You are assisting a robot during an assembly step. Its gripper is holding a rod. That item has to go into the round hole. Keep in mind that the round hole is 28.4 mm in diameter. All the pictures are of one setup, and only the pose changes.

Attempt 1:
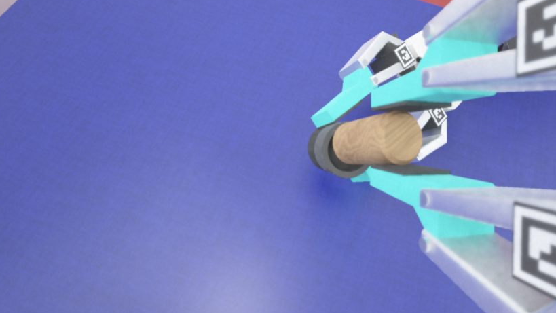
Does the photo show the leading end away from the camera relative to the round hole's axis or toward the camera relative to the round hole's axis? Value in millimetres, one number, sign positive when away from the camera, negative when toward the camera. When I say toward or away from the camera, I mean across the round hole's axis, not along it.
-0.5
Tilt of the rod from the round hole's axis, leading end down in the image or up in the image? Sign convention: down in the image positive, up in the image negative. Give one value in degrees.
+6
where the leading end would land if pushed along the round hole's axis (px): (348, 143)
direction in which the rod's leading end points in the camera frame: [-0.40, 0.07, 0.91]

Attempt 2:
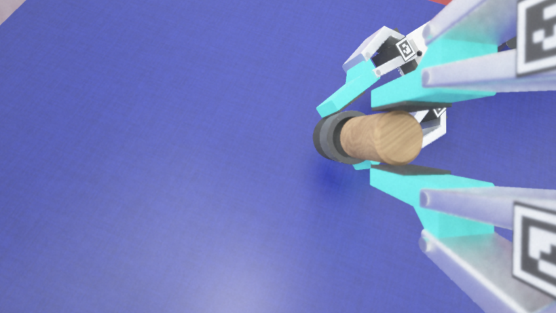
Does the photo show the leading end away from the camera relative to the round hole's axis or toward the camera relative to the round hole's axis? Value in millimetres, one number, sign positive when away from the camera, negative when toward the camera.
0.0
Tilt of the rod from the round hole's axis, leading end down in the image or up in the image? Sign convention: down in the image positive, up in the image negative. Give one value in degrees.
0
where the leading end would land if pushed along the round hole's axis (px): (352, 137)
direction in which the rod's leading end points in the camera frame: [-0.25, -0.01, 0.97]

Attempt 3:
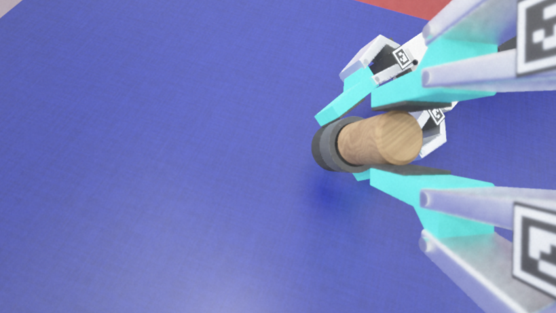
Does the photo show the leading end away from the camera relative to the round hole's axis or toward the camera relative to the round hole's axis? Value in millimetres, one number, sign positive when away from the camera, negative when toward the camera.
+0.2
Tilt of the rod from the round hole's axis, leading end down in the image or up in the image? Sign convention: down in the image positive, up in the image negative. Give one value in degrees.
0
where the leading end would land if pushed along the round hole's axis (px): (355, 143)
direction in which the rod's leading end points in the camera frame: [-0.30, 0.08, 0.95]

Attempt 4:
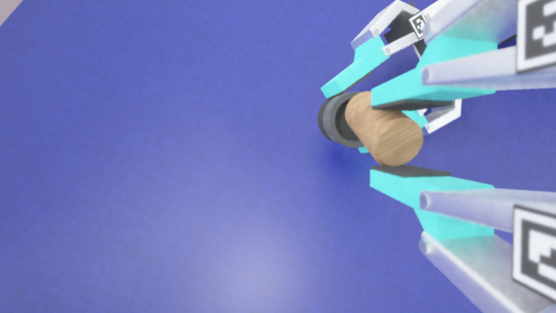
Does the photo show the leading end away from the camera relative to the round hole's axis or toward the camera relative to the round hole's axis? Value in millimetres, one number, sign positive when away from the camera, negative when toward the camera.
+3.5
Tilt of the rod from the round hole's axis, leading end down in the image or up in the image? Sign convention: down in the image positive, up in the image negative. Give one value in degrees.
-19
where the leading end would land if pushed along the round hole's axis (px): (361, 110)
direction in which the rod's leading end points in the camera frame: [-0.17, -0.42, 0.89]

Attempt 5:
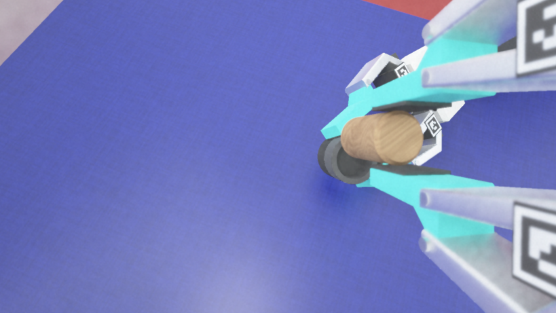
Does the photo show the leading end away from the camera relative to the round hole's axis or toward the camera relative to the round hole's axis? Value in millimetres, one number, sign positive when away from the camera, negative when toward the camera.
-9.7
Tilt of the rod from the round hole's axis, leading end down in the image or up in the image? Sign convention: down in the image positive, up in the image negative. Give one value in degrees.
0
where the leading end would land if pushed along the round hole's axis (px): (344, 137)
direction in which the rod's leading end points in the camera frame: [-0.25, -0.01, 0.97]

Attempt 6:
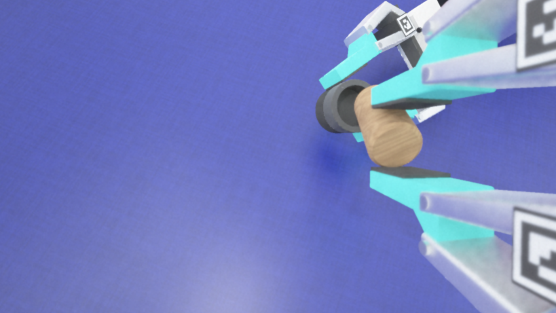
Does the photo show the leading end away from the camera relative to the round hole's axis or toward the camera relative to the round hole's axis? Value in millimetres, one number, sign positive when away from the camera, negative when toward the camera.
+3.7
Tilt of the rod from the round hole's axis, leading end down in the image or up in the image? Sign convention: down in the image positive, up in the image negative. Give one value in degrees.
-27
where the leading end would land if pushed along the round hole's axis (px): (361, 106)
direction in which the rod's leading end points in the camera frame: [-0.02, -0.53, 0.85]

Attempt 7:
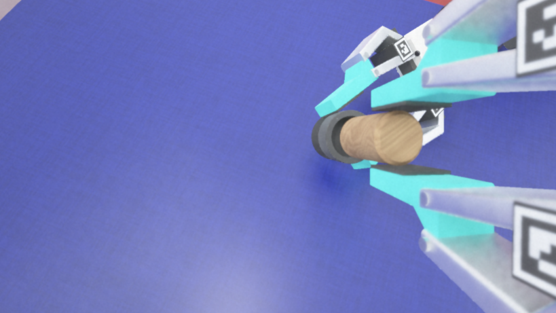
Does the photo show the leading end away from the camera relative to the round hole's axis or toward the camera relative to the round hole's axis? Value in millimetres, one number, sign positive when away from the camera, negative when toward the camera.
+0.3
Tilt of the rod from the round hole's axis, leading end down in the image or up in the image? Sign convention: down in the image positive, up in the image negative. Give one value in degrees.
0
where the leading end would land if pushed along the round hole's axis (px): (351, 137)
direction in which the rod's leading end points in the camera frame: [-0.26, -0.01, 0.97]

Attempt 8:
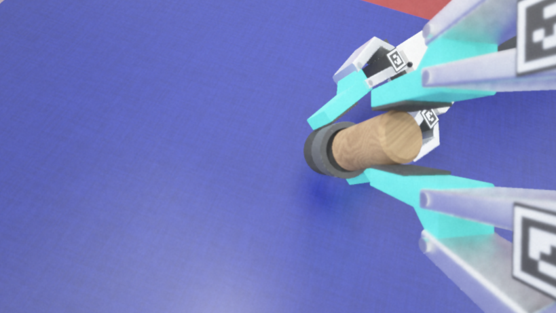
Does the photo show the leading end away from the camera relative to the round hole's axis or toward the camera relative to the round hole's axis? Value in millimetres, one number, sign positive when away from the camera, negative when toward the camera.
+0.6
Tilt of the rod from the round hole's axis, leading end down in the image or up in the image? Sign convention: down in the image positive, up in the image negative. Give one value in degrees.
+7
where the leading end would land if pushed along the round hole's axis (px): (348, 149)
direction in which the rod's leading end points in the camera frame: [-0.41, 0.17, 0.90]
